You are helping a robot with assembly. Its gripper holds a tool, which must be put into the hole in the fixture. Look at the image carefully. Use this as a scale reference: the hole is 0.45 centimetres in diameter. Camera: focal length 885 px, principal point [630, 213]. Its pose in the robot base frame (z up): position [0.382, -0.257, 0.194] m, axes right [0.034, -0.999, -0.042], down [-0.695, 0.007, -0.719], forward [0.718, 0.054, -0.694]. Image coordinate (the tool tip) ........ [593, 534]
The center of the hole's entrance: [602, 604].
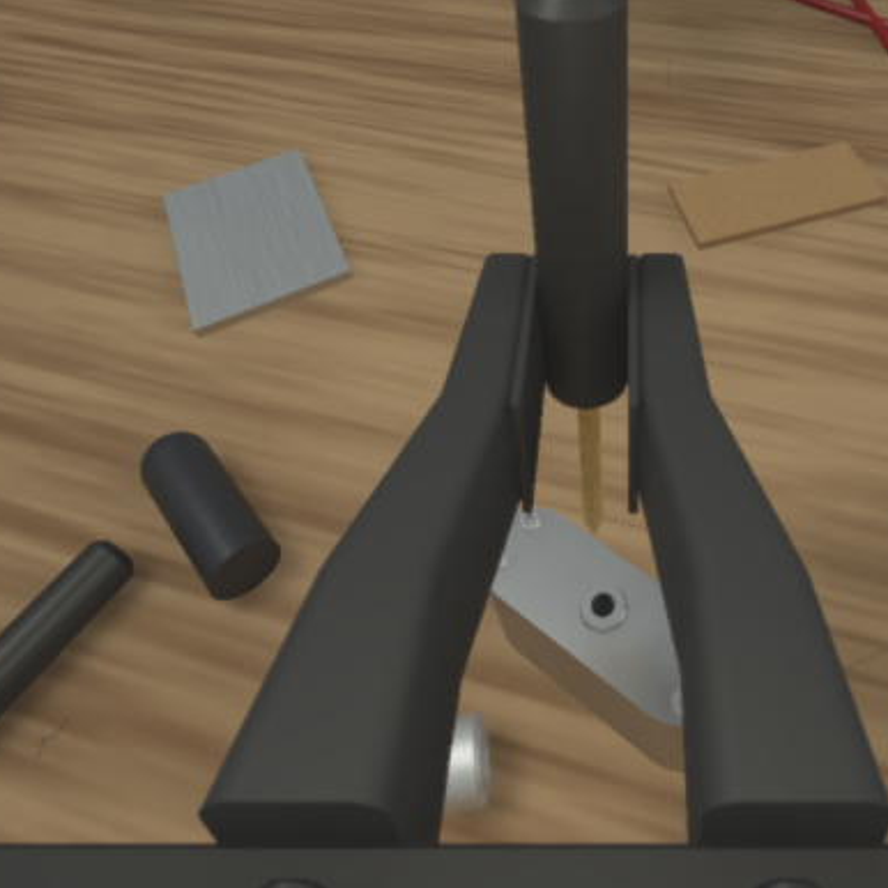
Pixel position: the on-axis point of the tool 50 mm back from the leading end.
[584, 317]

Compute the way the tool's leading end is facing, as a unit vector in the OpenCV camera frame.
[0.00, 0.80, 0.60]

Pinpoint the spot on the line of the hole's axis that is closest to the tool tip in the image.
[594, 549]

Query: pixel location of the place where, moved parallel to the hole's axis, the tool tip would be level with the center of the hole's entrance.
[602, 590]

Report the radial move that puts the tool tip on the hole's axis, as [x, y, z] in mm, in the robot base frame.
[-2.7, -0.3, 0.0]

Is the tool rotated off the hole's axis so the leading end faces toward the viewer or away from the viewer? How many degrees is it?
toward, 7 degrees

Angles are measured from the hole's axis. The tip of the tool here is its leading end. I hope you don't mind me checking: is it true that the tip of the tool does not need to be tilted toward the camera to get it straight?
Yes

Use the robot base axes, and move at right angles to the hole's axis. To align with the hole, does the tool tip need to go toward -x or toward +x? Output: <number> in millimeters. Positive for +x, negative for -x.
-2.7

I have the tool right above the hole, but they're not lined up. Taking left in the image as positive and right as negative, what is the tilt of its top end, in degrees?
-4°

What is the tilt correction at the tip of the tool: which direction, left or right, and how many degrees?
Right, 4°

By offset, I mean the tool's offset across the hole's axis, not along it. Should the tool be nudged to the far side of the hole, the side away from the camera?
No

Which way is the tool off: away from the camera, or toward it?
away

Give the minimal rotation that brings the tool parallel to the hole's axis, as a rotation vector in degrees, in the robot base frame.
[-2, -7, 0]
